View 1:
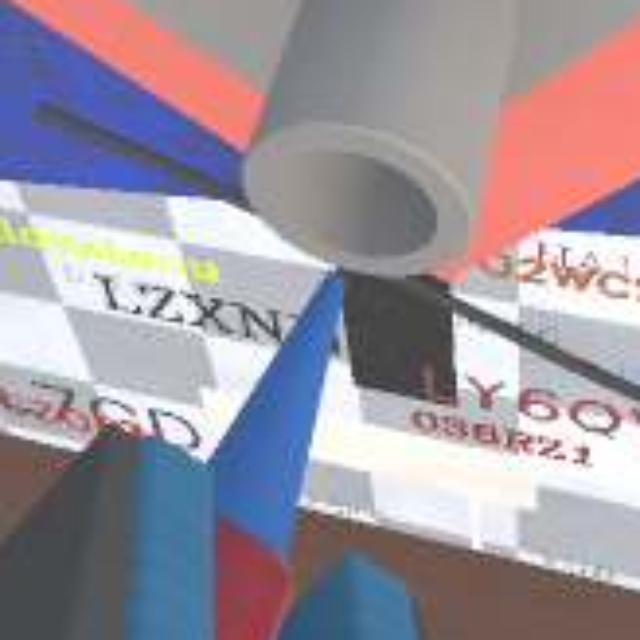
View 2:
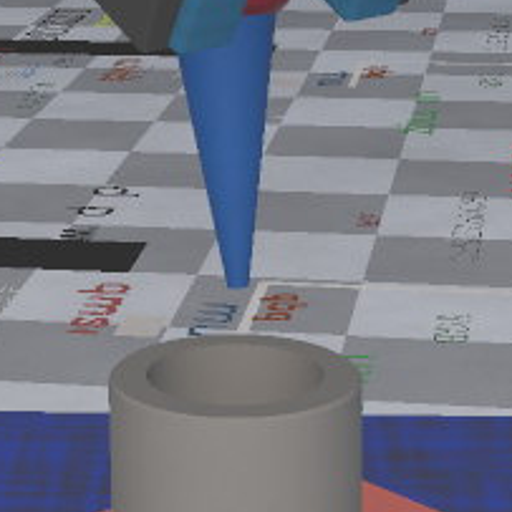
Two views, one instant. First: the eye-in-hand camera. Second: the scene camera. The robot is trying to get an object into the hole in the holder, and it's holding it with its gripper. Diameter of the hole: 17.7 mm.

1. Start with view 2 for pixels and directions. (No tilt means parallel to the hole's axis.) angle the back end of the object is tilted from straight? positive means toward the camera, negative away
-8°
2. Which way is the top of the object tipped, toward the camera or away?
away
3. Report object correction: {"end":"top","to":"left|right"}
{"end":"top","to":"right"}
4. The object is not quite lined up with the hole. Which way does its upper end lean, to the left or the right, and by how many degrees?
To the left, 3°
